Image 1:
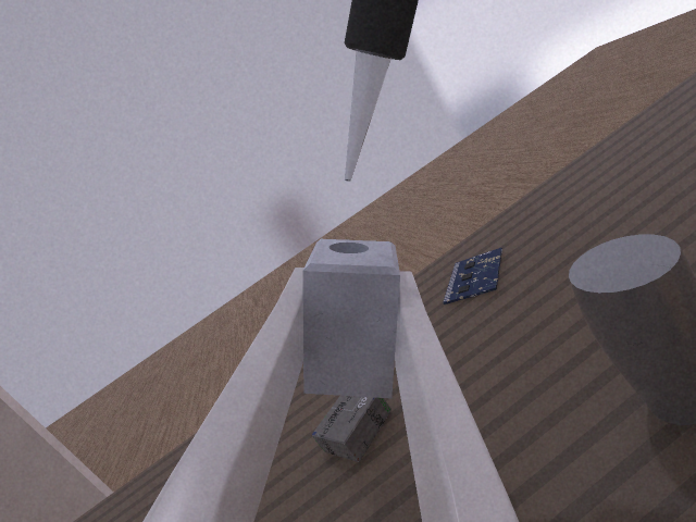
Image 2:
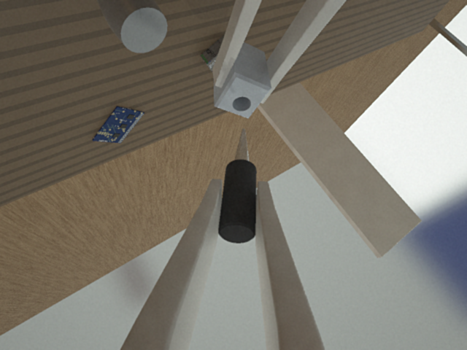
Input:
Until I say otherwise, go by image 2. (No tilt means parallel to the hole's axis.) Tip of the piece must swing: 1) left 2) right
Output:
1
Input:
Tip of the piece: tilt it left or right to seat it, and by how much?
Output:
Left by 6°
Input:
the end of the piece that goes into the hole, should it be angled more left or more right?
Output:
left
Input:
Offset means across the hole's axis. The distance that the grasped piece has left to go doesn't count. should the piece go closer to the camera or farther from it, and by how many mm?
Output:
closer to the camera, 2.8 mm
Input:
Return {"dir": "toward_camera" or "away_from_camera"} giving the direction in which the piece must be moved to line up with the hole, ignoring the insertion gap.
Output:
{"dir": "toward_camera"}
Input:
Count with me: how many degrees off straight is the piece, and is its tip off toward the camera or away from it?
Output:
10 degrees, away from the camera.
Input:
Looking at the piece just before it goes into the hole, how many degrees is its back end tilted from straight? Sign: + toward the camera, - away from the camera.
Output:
+10°
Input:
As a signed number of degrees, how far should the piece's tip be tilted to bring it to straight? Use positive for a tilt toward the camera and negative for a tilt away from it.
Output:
+10°
